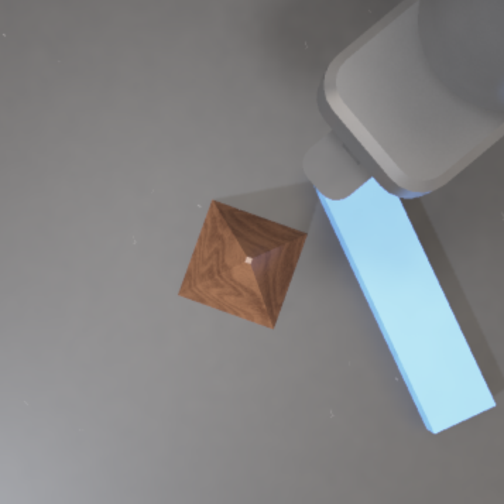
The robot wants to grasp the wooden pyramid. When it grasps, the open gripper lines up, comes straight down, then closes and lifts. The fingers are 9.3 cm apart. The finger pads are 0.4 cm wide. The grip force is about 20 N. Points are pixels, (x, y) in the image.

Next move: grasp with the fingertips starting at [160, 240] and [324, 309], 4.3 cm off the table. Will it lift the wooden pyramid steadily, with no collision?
Yes
